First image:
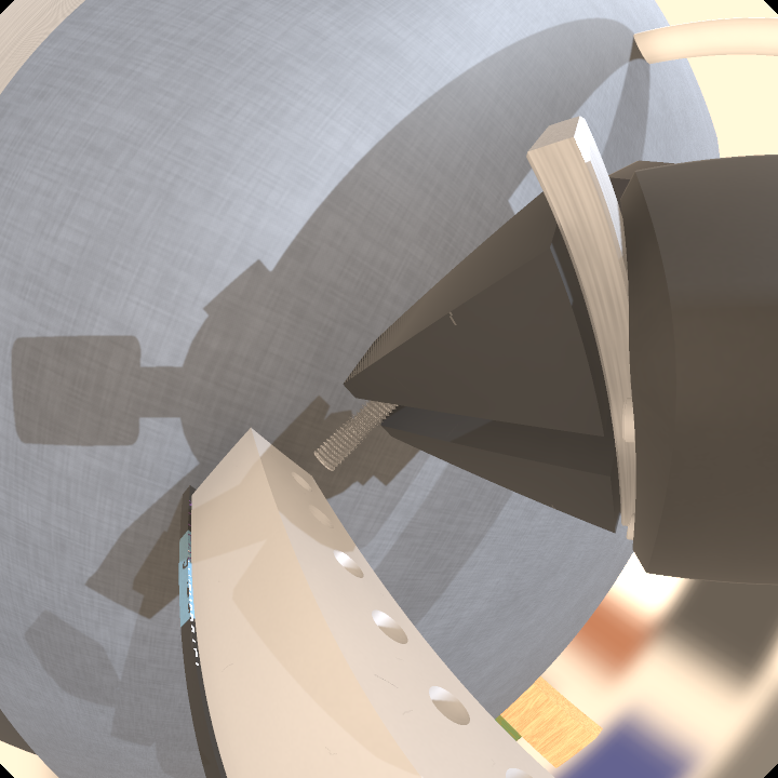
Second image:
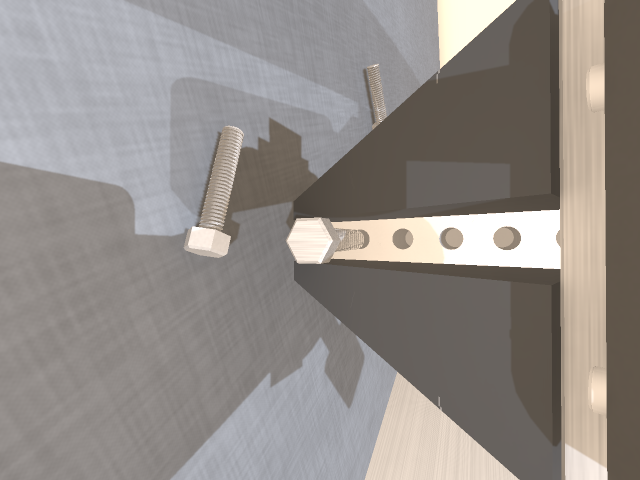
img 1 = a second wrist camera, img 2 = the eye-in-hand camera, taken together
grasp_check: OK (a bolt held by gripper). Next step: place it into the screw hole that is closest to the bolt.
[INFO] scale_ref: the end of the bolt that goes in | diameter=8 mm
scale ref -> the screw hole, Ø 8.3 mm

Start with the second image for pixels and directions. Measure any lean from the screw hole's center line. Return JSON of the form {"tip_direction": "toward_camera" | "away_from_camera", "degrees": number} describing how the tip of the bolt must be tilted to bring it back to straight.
{"tip_direction": "toward_camera", "degrees": 3}
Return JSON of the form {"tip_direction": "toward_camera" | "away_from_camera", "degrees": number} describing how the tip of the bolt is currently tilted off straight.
{"tip_direction": "away_from_camera", "degrees": 3}
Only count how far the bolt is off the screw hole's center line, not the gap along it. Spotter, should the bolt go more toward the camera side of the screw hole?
No
